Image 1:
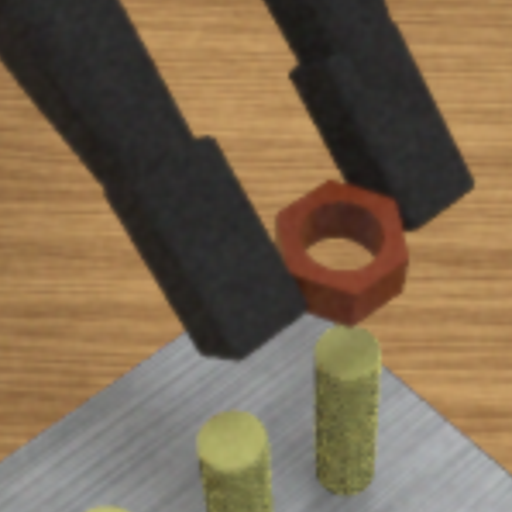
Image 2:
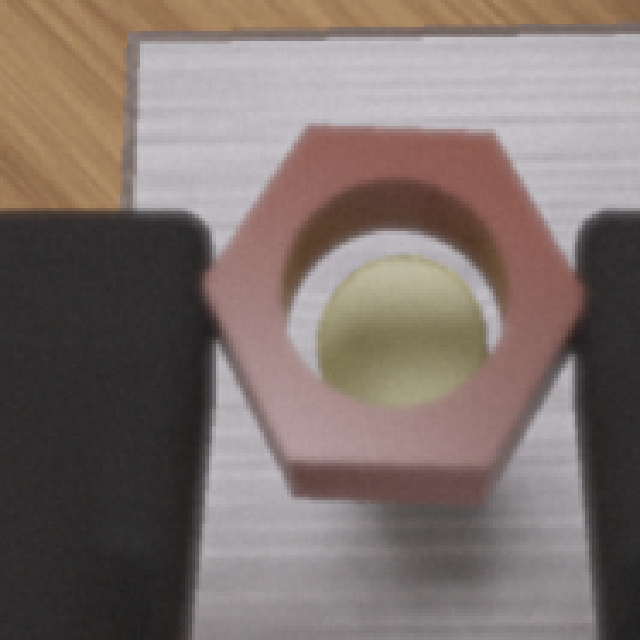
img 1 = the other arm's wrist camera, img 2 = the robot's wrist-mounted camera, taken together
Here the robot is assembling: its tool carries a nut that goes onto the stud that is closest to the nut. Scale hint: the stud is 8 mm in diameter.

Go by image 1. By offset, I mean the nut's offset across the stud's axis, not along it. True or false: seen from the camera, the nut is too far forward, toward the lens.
False
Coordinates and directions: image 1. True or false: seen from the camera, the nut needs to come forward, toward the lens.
True
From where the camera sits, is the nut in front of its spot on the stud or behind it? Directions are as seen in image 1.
behind
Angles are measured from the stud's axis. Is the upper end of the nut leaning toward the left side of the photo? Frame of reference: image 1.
No
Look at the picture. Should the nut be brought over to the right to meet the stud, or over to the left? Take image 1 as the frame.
right
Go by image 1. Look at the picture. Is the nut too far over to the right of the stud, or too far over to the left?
left
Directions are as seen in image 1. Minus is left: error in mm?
-1.2 mm
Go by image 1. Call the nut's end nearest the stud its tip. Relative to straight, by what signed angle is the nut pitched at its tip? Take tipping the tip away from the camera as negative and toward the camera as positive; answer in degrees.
-6°
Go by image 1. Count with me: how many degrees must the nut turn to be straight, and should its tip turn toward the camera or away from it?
6 degrees, toward the camera.
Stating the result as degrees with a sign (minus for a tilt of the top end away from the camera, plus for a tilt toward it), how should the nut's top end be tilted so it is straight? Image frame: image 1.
-6°
